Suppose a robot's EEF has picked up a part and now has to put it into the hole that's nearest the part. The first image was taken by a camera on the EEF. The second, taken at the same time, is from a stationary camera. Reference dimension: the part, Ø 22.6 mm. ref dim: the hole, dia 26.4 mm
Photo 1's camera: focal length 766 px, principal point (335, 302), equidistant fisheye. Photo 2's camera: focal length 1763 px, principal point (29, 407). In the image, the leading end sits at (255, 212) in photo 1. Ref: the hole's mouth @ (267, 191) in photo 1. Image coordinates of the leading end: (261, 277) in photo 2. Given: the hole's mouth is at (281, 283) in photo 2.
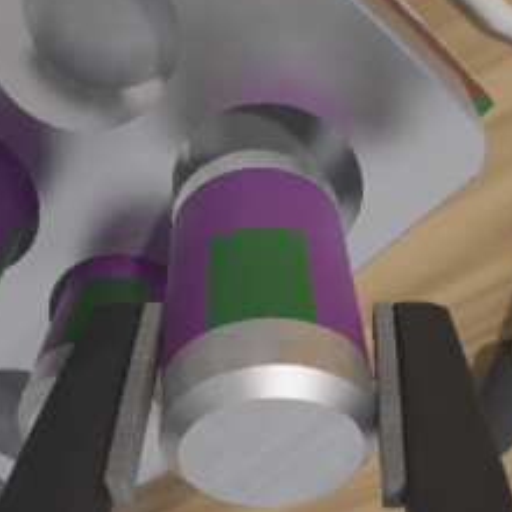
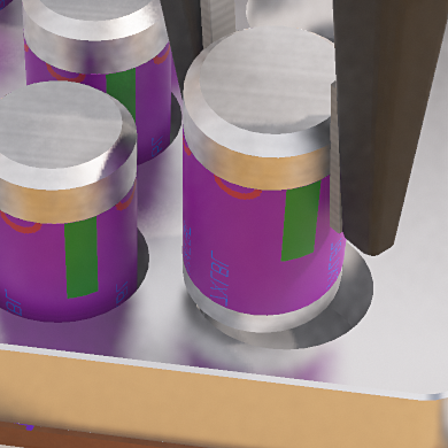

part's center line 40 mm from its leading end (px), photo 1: (271, 452)
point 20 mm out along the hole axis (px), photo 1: (257, 277)
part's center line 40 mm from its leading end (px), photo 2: (273, 82)
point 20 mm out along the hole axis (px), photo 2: (290, 178)
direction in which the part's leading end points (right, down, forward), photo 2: [0.07, 0.55, 0.83]
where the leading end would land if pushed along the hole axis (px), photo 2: (260, 283)
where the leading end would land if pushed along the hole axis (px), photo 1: (256, 207)

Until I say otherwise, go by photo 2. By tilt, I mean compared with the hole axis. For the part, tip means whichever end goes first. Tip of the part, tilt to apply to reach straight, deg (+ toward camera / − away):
8°

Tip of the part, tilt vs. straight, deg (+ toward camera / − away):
-8°

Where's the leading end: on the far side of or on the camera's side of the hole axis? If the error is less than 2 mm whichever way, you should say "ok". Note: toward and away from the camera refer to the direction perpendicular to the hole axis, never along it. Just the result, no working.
ok

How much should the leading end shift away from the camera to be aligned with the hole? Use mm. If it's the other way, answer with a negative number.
+0.5

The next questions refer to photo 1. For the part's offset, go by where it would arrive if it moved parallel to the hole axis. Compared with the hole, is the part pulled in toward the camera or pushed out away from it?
Pushed out
